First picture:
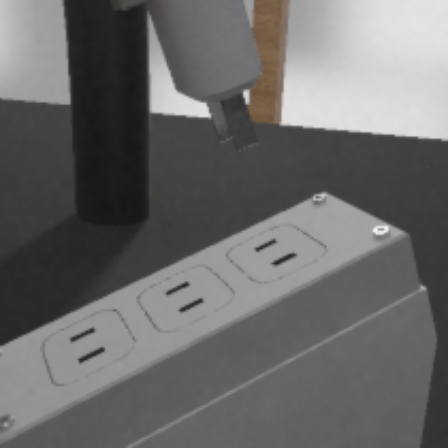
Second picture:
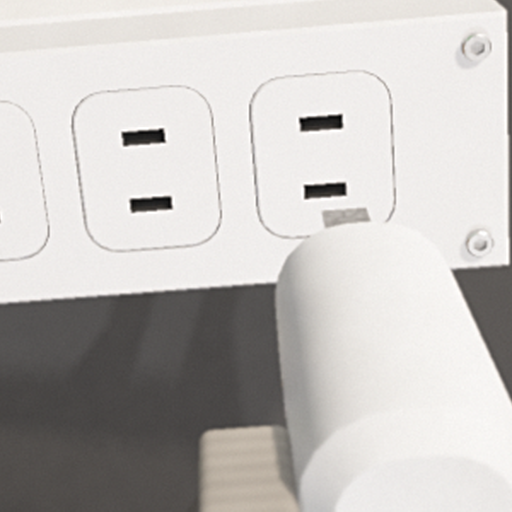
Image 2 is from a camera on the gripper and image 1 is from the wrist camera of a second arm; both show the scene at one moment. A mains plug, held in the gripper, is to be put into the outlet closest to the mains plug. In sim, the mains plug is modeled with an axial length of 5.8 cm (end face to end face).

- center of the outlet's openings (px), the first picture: (274, 252)
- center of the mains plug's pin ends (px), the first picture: (238, 143)
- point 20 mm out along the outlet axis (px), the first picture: (256, 194)
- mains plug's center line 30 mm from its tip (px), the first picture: (205, 39)
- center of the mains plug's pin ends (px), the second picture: (345, 253)
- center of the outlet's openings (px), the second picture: (323, 157)
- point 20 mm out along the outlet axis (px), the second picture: (336, 205)
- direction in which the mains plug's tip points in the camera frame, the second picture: [0.01, -0.28, 0.96]
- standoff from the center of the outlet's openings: 36.7 mm
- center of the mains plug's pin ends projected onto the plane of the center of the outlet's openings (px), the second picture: (319, 156)
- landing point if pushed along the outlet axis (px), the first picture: (272, 252)
